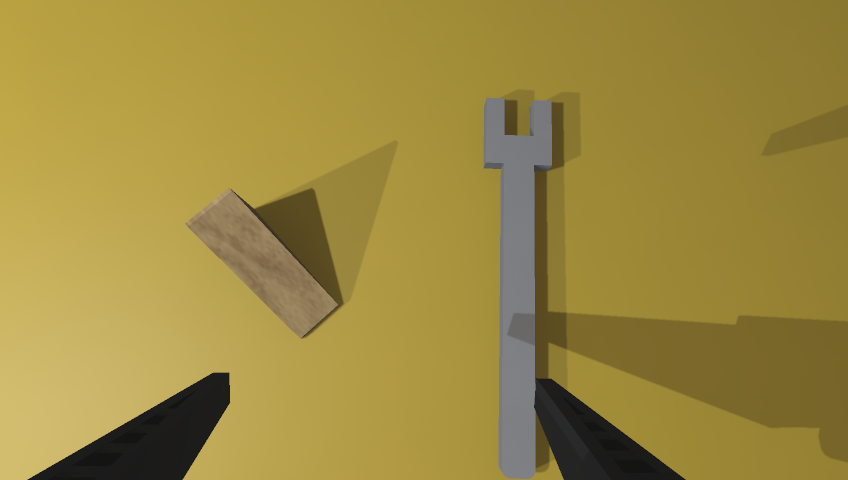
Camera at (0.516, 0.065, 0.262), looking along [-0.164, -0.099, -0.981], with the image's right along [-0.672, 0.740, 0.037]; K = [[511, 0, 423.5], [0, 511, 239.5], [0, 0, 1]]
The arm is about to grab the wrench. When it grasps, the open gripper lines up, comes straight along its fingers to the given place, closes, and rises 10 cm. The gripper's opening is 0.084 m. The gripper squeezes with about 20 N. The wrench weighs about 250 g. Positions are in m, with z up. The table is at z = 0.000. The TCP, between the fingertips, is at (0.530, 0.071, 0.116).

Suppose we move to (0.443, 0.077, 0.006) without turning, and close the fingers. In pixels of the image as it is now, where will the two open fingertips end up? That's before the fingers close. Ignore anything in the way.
(437, 245) and (599, 249)

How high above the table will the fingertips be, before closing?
0.006 m

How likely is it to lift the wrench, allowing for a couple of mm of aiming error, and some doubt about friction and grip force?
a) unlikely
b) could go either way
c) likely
c
